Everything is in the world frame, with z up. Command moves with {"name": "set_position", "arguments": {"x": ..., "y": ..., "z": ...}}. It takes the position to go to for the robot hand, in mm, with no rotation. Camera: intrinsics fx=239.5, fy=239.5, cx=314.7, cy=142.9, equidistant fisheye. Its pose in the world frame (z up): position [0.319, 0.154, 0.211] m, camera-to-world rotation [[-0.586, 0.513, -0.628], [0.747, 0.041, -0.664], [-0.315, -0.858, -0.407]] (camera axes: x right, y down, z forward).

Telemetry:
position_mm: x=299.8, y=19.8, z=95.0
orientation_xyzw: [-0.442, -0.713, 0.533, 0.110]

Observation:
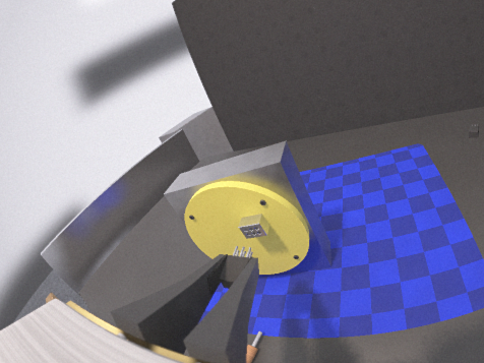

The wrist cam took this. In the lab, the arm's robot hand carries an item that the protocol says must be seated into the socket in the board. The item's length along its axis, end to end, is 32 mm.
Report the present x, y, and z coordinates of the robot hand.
x=299.8, y=19.8, z=95.0
